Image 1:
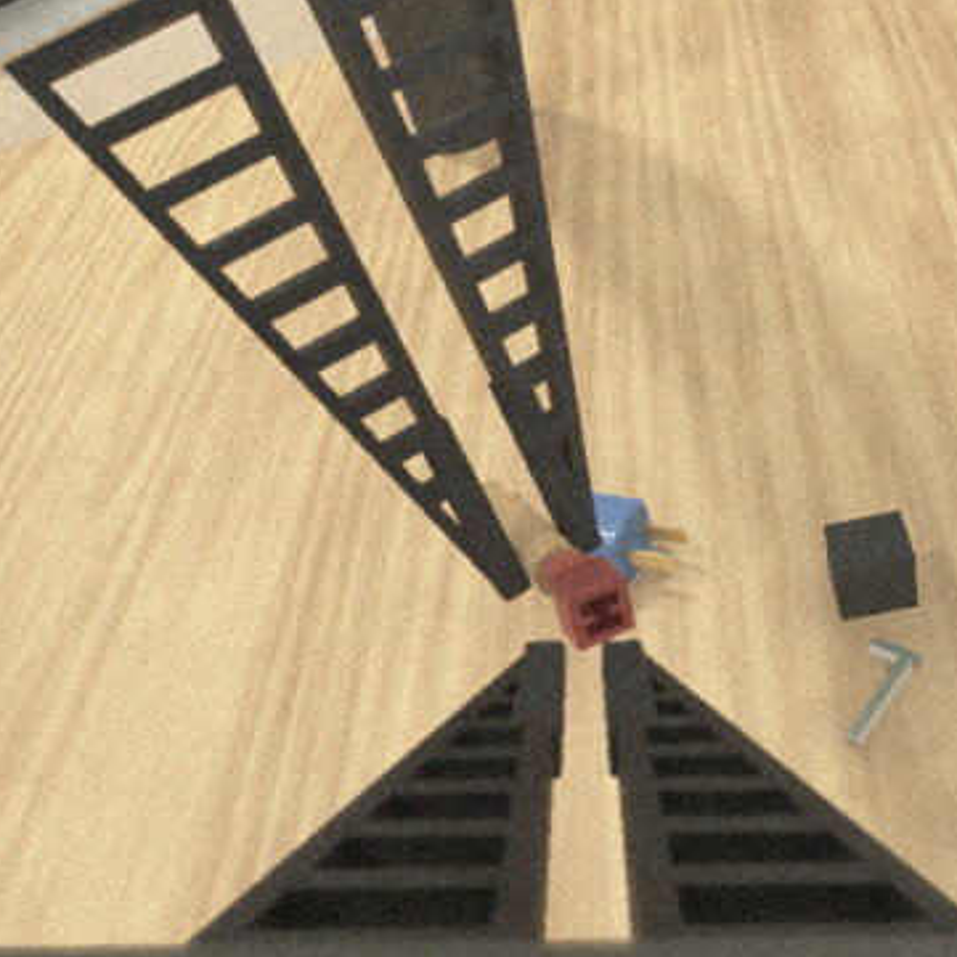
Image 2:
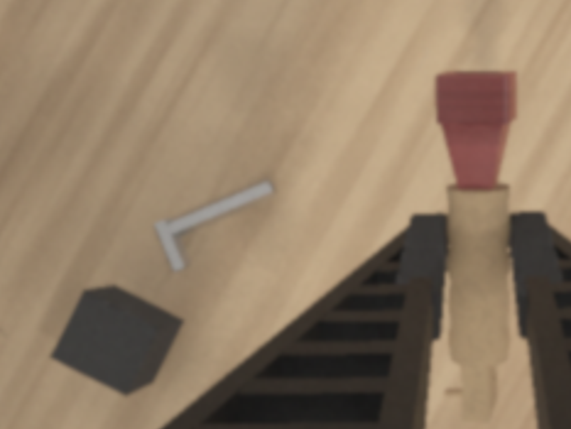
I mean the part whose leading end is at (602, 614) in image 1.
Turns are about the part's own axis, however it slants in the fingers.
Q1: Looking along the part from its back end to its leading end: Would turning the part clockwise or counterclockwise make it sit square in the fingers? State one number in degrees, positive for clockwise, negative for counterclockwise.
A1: 9

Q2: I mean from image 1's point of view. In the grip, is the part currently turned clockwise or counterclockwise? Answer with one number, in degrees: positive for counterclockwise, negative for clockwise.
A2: -9

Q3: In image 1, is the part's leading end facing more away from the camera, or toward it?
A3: toward
